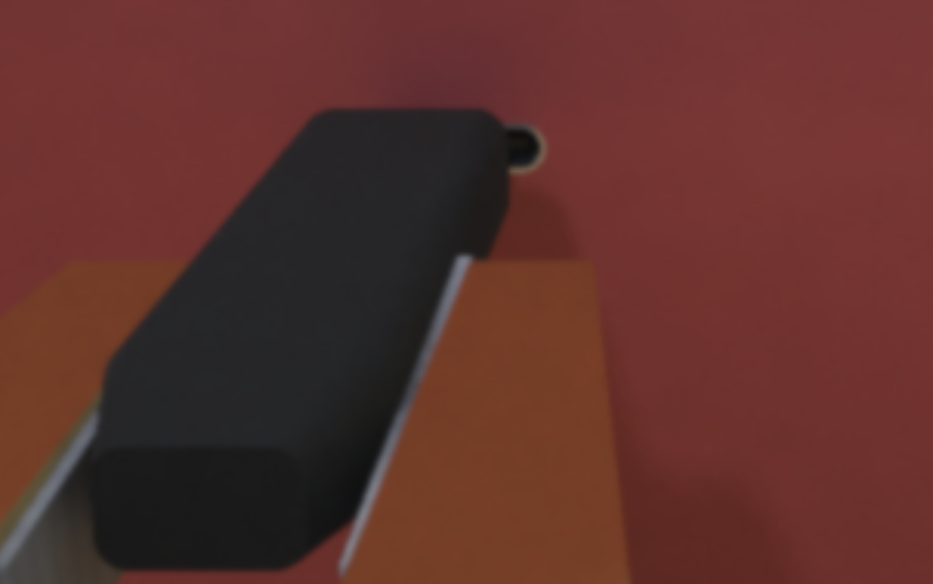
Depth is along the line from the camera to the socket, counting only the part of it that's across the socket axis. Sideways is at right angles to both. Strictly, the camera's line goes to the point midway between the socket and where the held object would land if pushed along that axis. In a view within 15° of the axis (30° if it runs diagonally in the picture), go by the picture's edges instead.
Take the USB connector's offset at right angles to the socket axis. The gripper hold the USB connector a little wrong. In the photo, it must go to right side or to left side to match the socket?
Right side
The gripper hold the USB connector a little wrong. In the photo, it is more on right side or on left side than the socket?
Left side
